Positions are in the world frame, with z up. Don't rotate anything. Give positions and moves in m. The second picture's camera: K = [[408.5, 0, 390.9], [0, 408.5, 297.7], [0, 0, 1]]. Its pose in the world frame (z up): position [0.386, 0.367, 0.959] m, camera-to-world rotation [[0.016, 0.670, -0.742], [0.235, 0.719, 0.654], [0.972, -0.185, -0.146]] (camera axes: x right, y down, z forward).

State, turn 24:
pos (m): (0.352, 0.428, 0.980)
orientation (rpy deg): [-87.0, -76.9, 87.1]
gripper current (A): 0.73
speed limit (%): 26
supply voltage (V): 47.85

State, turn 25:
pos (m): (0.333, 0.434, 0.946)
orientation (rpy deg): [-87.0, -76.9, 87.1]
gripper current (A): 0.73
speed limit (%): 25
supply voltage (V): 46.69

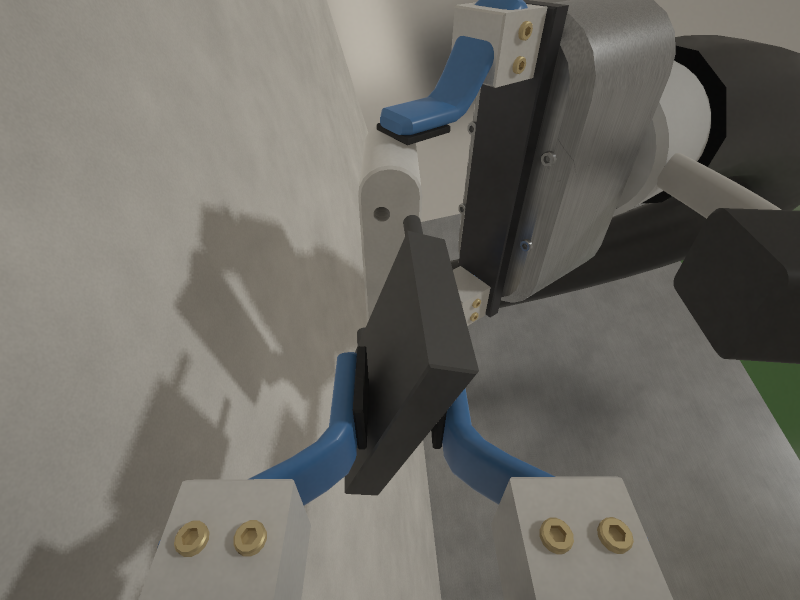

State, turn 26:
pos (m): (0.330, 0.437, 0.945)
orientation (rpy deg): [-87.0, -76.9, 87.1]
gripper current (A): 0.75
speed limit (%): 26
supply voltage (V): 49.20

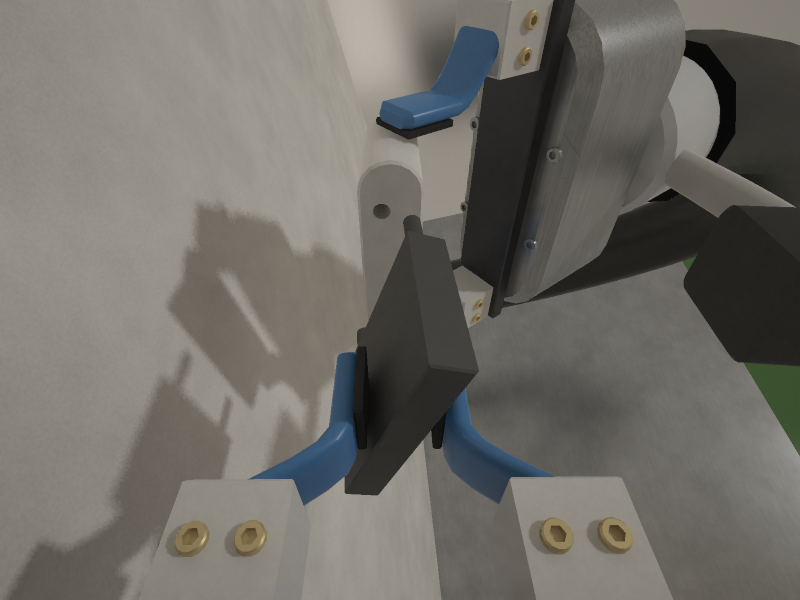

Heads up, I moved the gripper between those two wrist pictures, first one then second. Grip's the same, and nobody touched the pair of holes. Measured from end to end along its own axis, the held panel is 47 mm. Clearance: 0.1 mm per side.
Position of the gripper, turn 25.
(0.333, 0.434, 0.946)
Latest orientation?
[-87.0, -76.9, 87.1]
